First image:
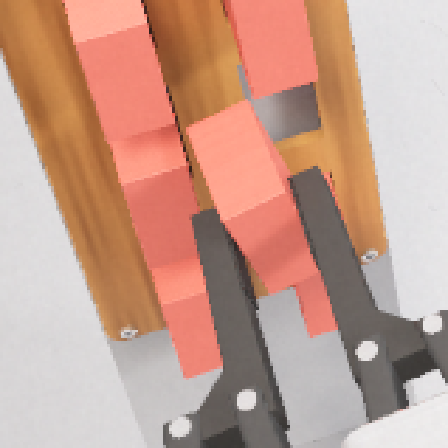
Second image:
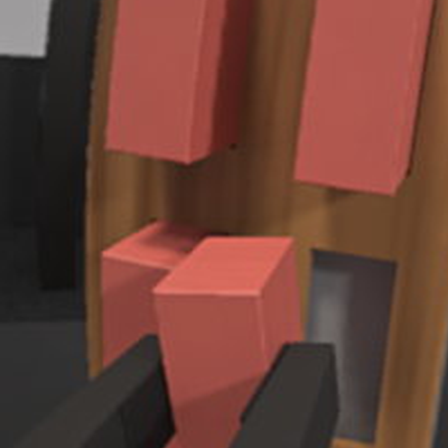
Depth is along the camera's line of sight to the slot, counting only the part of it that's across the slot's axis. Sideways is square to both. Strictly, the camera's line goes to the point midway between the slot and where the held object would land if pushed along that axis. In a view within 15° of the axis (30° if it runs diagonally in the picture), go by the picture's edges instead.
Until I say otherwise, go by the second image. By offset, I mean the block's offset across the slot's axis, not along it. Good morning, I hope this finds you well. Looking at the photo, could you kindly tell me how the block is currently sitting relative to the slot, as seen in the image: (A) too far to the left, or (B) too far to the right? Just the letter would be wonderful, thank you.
A

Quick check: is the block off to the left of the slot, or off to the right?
It's off to the left.

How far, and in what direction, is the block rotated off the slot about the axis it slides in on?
9 degrees counterclockwise

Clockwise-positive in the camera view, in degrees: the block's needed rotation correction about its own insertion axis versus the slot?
9°

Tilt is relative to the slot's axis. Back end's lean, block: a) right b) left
a

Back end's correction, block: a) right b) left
b
